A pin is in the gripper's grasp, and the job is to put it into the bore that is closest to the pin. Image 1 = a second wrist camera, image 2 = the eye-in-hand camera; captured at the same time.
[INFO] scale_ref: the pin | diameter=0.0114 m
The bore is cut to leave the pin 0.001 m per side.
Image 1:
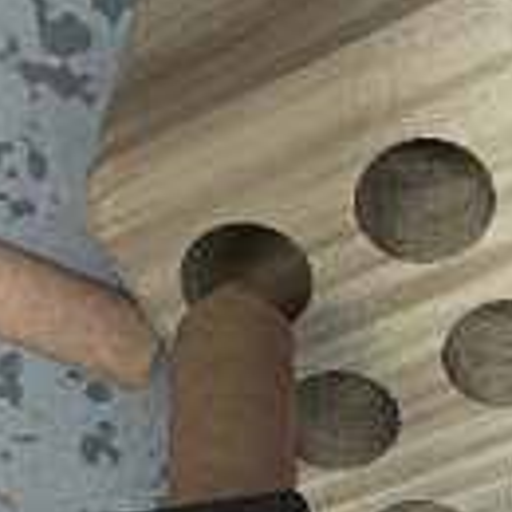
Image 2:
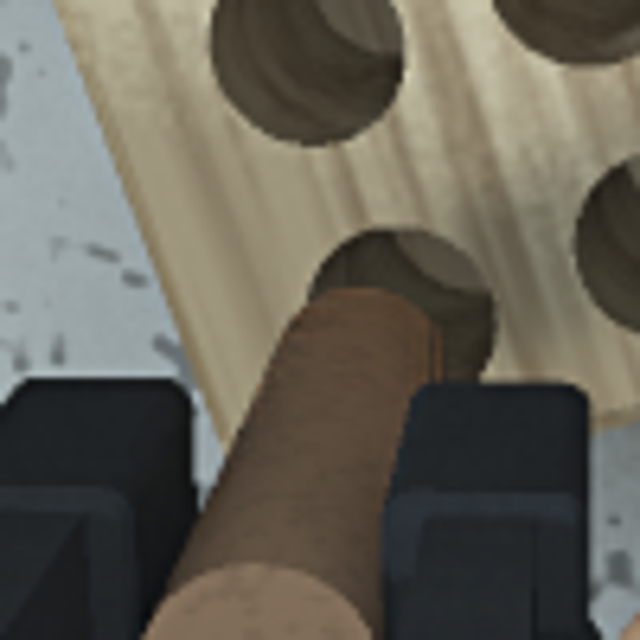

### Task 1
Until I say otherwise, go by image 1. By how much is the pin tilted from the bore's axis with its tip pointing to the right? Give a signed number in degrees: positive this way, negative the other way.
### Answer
-5
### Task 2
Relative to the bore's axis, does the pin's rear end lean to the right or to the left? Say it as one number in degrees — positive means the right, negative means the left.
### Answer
+5
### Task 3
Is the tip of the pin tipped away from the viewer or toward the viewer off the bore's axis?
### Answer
toward
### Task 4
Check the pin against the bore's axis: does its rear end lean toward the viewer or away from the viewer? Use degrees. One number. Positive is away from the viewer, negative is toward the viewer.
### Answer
+5
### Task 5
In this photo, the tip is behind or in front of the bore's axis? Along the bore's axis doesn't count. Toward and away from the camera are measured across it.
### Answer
in front
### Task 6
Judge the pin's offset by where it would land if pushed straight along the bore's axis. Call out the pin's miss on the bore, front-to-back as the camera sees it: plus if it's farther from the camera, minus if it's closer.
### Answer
-1.1 mm
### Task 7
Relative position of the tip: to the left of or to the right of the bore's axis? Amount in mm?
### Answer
left, 1.0 mm
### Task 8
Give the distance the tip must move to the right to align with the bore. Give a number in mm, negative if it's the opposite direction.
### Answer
+1.0
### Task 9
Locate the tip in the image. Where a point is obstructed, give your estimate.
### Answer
[234, 294]
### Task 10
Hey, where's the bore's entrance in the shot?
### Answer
[246, 281]
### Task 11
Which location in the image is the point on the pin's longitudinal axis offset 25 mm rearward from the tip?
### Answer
[232, 482]
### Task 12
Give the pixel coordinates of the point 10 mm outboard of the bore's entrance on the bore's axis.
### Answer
[237, 341]
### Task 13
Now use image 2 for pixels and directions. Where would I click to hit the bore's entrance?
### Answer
[401, 320]
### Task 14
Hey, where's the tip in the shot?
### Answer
[370, 345]
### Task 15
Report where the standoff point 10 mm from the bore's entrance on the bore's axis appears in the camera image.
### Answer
[372, 364]
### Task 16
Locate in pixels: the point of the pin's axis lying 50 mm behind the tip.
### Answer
[287, 596]
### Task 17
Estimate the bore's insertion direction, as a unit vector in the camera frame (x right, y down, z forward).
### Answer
[0.11, -0.38, 0.92]
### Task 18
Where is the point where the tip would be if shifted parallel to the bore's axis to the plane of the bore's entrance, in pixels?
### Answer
[382, 327]
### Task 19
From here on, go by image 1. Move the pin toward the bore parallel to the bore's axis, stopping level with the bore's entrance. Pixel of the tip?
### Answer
[237, 270]
